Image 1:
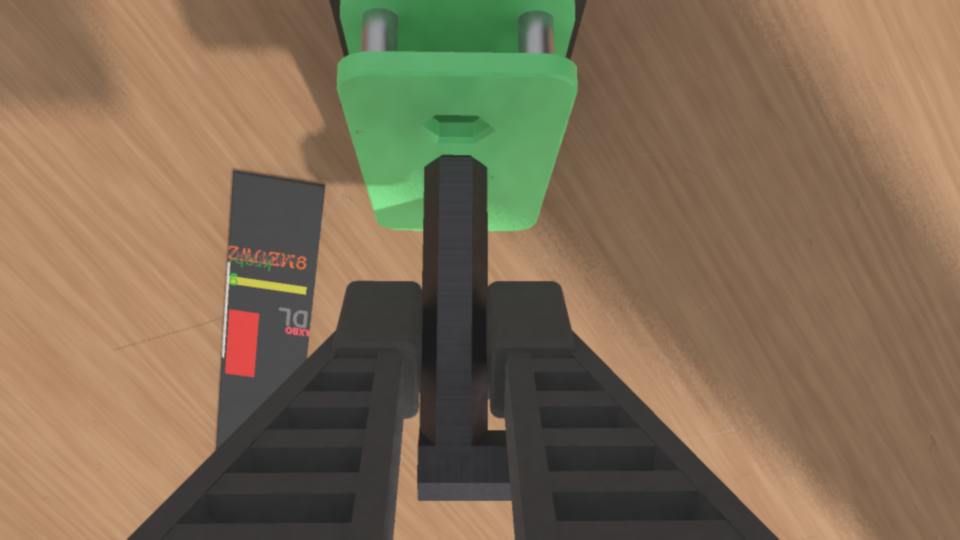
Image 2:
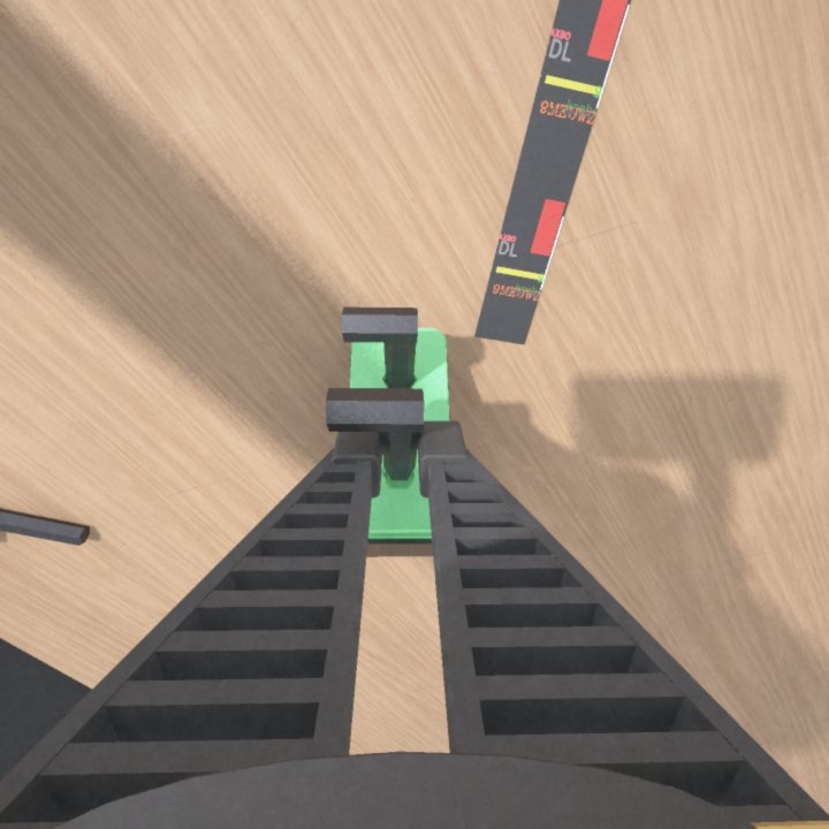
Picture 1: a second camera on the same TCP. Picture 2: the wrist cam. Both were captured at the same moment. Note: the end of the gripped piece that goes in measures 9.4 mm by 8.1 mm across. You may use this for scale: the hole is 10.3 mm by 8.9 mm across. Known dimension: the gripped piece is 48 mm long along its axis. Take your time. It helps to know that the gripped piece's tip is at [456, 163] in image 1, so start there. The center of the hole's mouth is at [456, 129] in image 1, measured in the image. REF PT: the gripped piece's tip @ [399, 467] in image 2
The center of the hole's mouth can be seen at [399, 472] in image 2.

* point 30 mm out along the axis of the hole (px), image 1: [455, 327]
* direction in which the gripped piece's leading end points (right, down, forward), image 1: [0.00, -0.97, 0.24]
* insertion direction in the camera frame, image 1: [0.00, -0.97, 0.24]
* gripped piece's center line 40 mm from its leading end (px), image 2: [400, 416]
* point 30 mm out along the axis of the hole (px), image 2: [399, 440]
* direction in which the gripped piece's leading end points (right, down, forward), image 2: [-0.04, 0.38, 0.92]
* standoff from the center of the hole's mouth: 5 mm
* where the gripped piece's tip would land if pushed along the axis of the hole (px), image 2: [399, 472]
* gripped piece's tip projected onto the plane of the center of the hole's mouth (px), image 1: [456, 130]
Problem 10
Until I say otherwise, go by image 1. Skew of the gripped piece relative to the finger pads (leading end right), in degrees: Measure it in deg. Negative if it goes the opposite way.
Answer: 0
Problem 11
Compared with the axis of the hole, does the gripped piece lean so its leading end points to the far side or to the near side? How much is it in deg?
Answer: 0 deg
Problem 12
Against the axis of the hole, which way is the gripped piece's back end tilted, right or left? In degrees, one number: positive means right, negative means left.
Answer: 0
